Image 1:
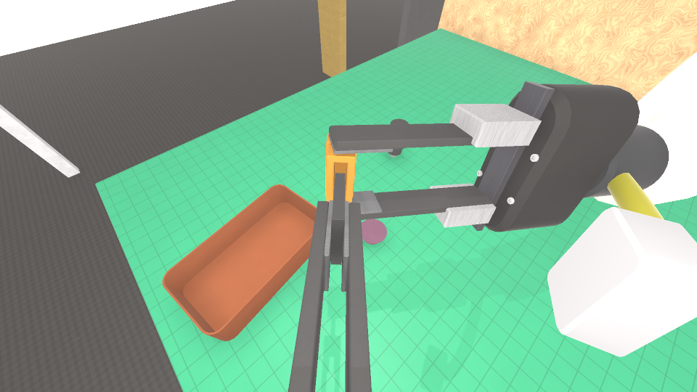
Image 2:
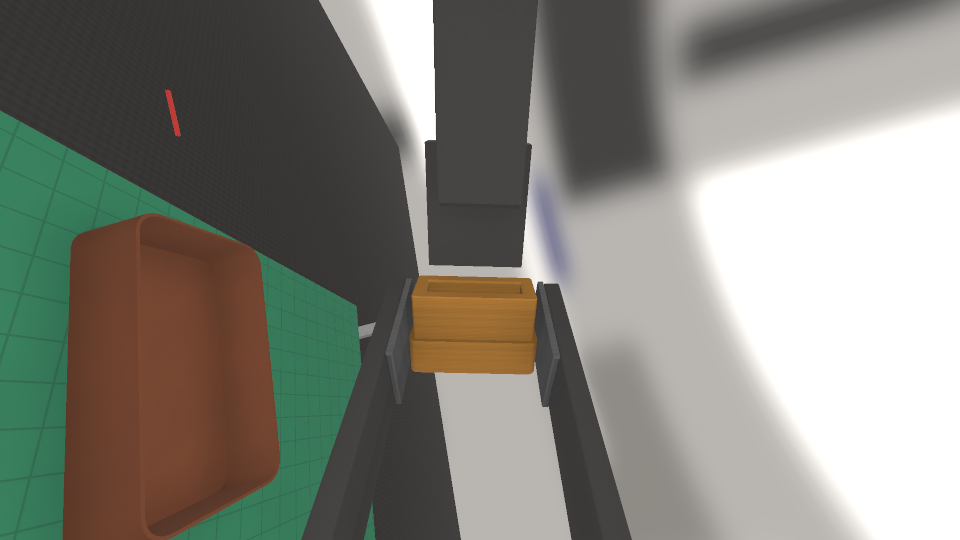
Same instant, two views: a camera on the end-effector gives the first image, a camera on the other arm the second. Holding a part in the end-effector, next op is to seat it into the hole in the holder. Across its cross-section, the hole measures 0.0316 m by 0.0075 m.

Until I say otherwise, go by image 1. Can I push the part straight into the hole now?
Yes. It's lined up and straight, so guide it straight in.
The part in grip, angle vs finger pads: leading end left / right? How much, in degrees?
0°
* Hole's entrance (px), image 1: (339, 186)
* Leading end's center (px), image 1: (339, 195)
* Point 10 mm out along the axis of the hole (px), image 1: (339, 196)
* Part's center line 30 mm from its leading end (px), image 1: (337, 232)
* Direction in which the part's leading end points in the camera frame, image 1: [0.00, -0.60, 0.80]
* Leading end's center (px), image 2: (475, 263)
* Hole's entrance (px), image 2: (474, 286)
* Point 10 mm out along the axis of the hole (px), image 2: (475, 259)
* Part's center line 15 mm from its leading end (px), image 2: (476, 218)
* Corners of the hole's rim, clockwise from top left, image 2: (429, 280), (520, 282), (523, 292), (426, 290)
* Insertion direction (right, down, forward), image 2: [-0.03, 0.91, 0.42]
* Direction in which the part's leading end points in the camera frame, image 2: [-0.03, 0.91, 0.42]
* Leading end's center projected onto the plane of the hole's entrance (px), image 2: (474, 286)
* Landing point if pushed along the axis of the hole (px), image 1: (339, 186)
